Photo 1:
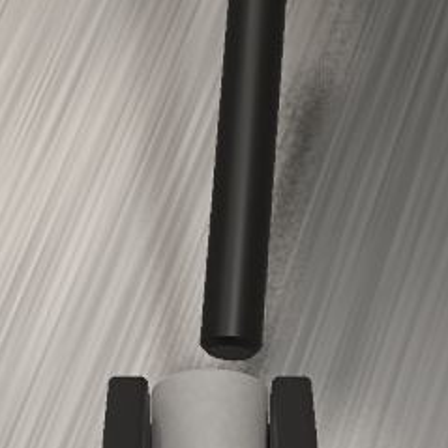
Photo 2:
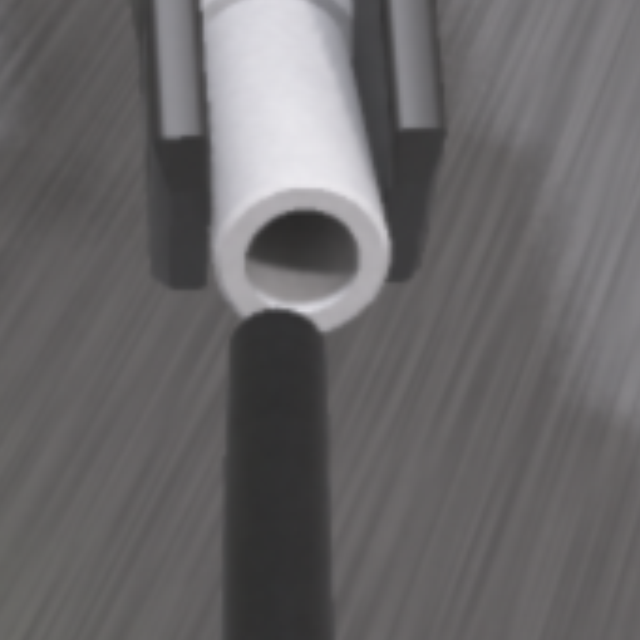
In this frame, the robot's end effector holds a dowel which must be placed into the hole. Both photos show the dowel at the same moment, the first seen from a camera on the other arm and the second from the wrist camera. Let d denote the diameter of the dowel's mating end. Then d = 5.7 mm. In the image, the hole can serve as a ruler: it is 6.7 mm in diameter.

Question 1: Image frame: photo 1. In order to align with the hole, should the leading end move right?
No
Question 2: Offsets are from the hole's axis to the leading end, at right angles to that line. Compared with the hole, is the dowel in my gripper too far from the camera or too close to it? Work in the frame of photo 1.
It's too far from the camera.
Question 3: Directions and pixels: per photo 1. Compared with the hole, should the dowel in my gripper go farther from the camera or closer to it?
It should go closer to the camera.
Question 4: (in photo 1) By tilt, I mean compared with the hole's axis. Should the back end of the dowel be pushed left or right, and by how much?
Left, 4.4°
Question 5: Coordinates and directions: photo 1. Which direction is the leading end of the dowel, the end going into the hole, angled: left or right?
left
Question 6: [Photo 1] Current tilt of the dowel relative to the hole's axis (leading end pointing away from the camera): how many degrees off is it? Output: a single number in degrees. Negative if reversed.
5.2
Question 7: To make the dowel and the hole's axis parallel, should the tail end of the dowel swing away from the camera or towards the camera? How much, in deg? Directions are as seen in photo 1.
Away, 5.2 deg
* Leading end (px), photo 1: (230, 353)
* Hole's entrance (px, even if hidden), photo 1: (209, 390)
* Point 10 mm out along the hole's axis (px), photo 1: (209, 287)
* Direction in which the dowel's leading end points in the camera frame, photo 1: [-0.08, 0.96, -0.27]
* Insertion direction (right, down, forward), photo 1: [0.00, 0.93, -0.36]
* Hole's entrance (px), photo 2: (302, 261)
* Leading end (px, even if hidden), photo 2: (277, 347)
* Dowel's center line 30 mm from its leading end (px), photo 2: (277, 614)
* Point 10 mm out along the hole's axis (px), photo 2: (317, 351)
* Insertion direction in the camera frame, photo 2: [-0.08, -0.66, 0.75]
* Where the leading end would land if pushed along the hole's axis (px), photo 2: (270, 305)
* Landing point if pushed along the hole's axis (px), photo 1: (230, 402)
